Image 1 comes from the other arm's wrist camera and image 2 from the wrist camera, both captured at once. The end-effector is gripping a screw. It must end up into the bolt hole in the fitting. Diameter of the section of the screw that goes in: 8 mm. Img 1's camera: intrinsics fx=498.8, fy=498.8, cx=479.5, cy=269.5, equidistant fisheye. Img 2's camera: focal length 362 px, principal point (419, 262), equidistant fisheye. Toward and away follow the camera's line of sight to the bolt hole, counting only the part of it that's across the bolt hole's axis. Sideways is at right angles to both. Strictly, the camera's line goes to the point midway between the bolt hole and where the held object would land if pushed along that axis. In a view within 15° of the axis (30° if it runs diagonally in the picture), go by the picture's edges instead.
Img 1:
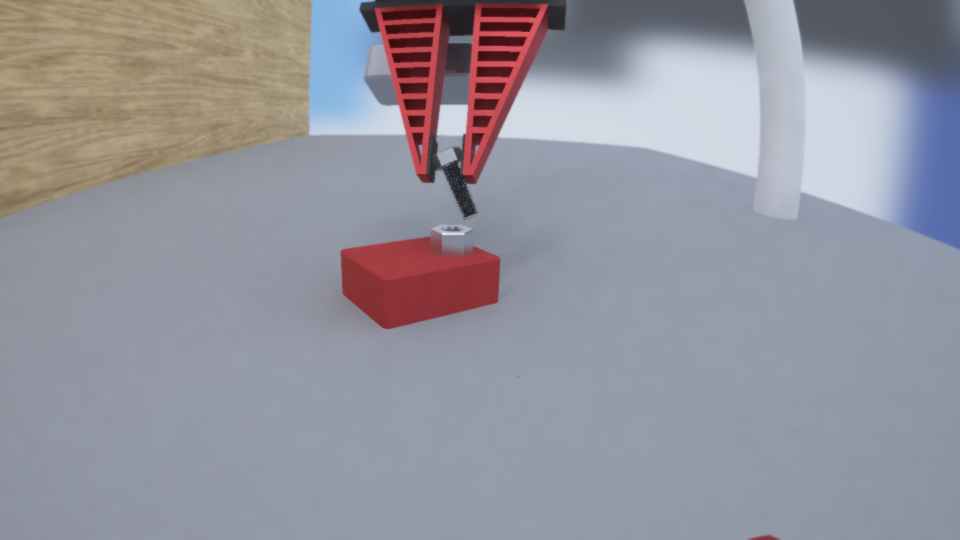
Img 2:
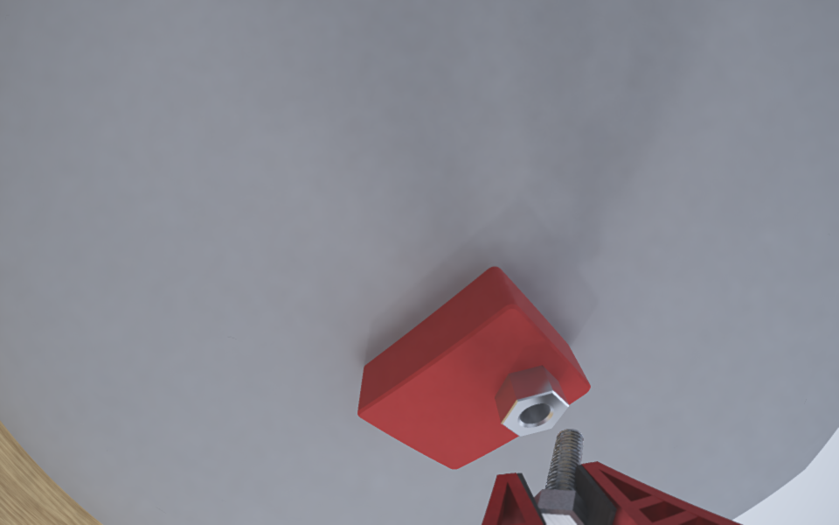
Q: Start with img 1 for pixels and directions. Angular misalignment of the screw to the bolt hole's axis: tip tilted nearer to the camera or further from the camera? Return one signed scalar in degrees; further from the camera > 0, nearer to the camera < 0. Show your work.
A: If it were straight, the screw would be seen about 78° from end-on
It's seen about 92° from end-on
Its tail end leans 92 - 78 = 14° further from the camera, so its tip points nearer to the camera
Answer: -14
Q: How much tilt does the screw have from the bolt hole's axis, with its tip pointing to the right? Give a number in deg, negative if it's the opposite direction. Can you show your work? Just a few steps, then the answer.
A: Tip at (471, 217)
30 mm back along its center line: (444, 154)
If it were straight, that would be at (474, 147)
The difference has a component of 29.4 px to the left
At about 2.34 px/mm, that's 29.4 / 2.34 = 12.6 mm
Its tail end leans asin(12.6 / 30) = 25° that way, so its tip points to the right
Answer: 25
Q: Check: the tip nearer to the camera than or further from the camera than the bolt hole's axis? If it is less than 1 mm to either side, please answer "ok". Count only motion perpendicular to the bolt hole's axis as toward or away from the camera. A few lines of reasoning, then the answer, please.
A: Img 1: tip at (471, 217), bolt hole at (452, 228)
Img 2: tip at (570, 438), bolt hole at (536, 416)
Let g be the gap along the axis, d the offset away from img 1's camera, and s the offset to the right in img 1
s ≈ 8.4 mm
In img 1 it looks 5.3 mm out along the axis: 0.97 g + 0.24 d = 5.3
In img 2 it looks 9.5 mm out along the axis: 0.81 g - 0.57 d + 0.15 s = 9.5
Solving: g = 6.7 mm, d = -5.0 mm
Answer: nearer
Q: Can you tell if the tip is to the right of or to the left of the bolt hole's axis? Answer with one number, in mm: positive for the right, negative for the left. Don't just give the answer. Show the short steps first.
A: Tip at (471, 217), bolt hole at (452, 228)
Gap along the axis ≈ 6.7 mm
Pushed straight in, it lands at (471, 232)
Its miss has a component of 19.0 px to the right
Scale that way ≈ 2.27 px/mm
Offset = 19.0 / 2.27 = 8.4 mm
Answer: 8.4
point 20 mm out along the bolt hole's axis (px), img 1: (453, 184)
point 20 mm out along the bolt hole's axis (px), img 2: (556, 477)
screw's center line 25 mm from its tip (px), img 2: (557, 508)
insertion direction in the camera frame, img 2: [-0.03, -0.44, 0.90]
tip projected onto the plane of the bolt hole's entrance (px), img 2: (562, 420)
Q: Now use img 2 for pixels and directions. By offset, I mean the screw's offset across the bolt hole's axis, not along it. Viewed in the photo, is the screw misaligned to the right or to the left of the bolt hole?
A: Right
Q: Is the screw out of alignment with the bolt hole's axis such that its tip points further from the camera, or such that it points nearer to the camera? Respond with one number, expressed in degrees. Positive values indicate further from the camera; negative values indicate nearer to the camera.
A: 22
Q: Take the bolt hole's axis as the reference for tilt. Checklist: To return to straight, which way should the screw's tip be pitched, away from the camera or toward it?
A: The tip should be pitched 22° toward the camera.
